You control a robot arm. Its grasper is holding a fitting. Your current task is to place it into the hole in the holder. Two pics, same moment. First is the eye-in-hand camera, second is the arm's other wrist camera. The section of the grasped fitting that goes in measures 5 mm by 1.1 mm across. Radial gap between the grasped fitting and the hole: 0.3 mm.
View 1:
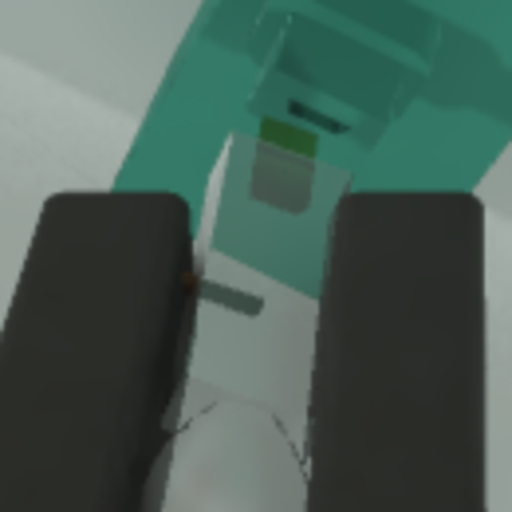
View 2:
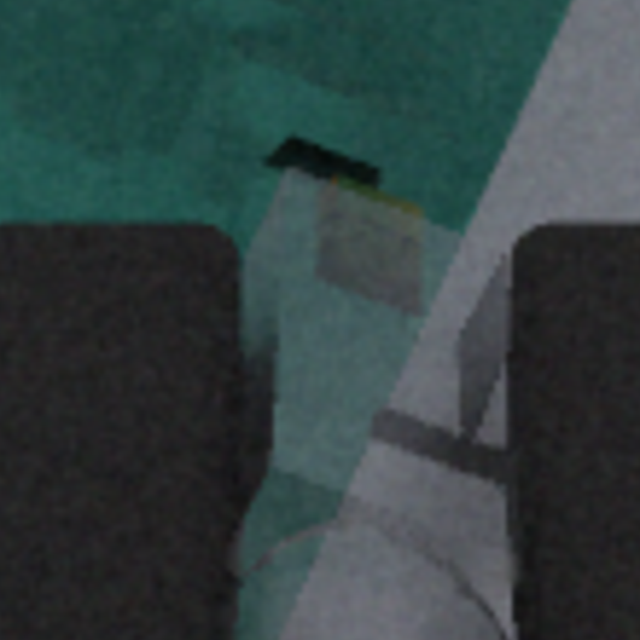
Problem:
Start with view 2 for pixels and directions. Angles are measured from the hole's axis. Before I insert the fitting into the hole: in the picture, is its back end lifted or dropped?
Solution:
Dropped

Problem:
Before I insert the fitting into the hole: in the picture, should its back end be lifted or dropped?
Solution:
Lifted

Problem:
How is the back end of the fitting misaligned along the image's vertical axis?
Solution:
Tilted down

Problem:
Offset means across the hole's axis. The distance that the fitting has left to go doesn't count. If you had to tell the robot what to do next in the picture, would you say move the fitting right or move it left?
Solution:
I'd say move it left.

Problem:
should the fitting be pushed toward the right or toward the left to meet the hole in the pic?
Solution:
toward the left

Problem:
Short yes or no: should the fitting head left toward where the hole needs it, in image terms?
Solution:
Yes

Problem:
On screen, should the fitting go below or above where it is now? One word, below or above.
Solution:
above

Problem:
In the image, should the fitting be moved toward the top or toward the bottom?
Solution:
Top

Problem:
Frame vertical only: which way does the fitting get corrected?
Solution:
Toward the top

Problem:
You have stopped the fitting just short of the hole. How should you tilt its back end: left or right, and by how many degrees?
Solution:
Right, 12°
